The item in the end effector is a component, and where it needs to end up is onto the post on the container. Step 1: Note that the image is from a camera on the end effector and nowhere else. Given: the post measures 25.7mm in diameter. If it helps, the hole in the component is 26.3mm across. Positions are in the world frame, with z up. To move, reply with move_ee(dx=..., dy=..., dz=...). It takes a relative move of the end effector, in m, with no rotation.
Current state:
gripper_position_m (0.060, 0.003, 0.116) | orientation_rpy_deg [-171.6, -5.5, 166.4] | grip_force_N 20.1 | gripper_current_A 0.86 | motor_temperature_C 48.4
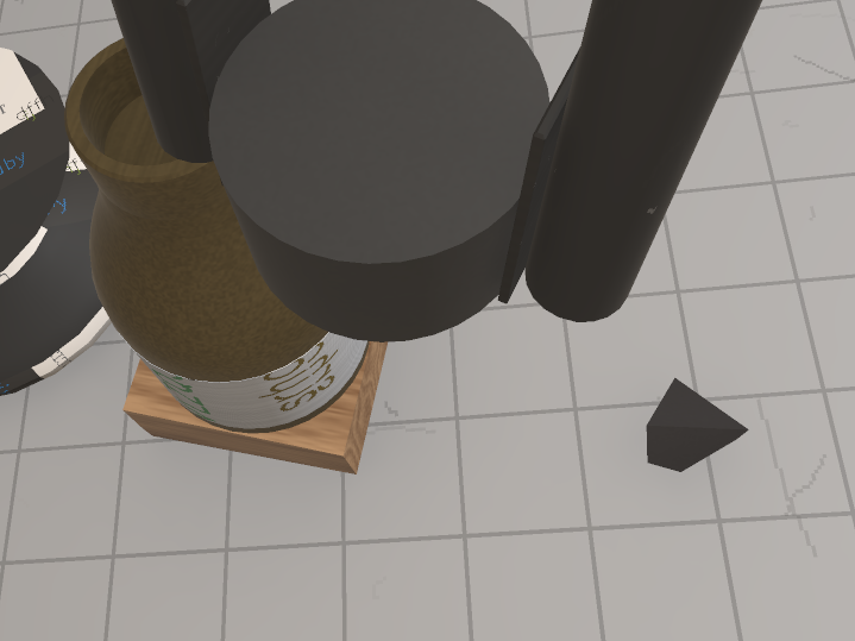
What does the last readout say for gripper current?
0.86 A
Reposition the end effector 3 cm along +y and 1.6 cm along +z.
move_ee(dx=0.000, dy=0.030, dz=0.016)
